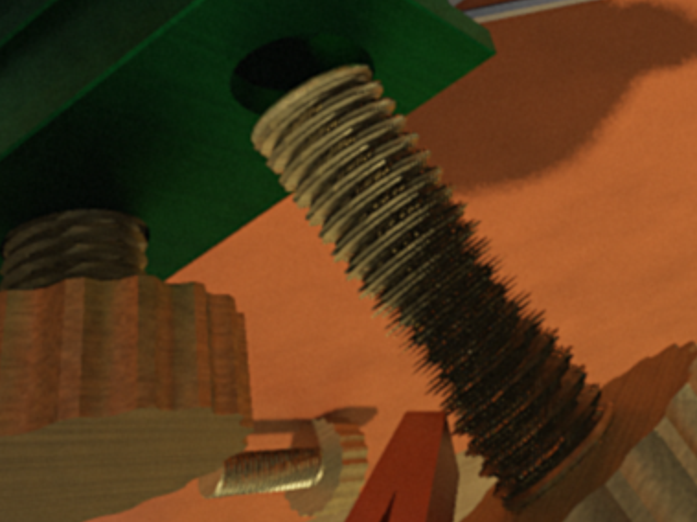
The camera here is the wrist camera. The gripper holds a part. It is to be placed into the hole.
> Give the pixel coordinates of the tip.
[311, 102]

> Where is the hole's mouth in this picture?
[304, 78]

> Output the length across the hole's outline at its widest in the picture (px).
146 px

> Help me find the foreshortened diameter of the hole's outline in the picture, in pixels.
84 px

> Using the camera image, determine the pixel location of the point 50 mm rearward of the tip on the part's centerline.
[564, 461]

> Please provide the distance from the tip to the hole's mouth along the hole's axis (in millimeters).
3.6 mm

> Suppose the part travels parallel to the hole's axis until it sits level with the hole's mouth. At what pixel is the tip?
[307, 79]

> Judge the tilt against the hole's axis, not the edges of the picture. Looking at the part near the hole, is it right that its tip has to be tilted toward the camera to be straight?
No

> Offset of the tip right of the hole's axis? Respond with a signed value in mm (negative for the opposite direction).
+0.3

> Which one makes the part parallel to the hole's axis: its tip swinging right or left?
right

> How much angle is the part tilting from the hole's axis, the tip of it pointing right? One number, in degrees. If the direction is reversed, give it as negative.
-23
